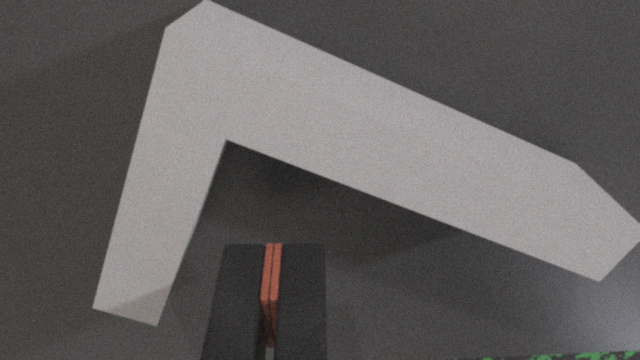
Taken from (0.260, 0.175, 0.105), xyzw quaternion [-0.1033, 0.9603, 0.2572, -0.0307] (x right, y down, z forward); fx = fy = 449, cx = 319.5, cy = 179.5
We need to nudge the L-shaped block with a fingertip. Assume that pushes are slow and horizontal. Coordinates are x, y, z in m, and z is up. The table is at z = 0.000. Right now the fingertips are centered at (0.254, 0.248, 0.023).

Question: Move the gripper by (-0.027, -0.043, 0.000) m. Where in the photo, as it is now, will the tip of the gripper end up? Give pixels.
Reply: (446, 129)

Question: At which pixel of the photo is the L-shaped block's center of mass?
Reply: (321, 160)

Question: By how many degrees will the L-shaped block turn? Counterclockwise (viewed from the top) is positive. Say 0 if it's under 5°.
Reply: 21
